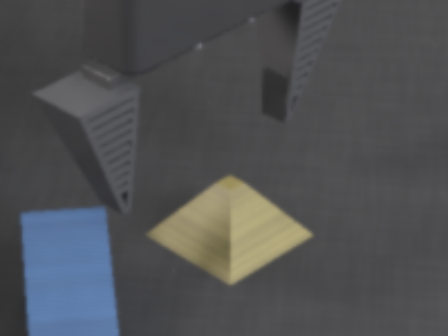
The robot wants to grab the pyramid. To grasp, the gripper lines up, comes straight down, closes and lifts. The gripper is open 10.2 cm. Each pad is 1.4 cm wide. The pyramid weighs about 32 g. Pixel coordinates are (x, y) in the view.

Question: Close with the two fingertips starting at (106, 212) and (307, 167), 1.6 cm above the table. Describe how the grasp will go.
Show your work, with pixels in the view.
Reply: Way in: clear.
The fingers overlap it by 0.9 cm from their tips.
They meet a corner or a slope.
That's too steep for friction to hold.
Answer: It slips out of the fingers as they lift.
